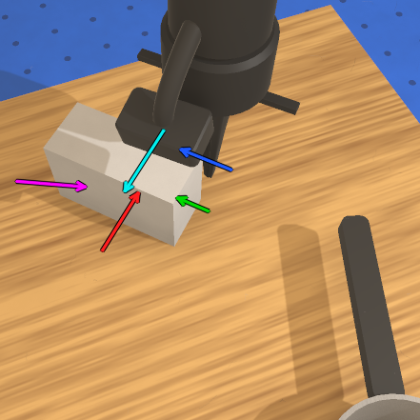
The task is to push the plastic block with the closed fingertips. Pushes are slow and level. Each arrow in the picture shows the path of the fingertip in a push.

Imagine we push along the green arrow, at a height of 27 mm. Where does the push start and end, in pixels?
From (208, 211) to (177, 198)

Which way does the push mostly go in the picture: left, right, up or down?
left

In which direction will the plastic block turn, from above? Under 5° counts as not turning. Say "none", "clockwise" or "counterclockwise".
none
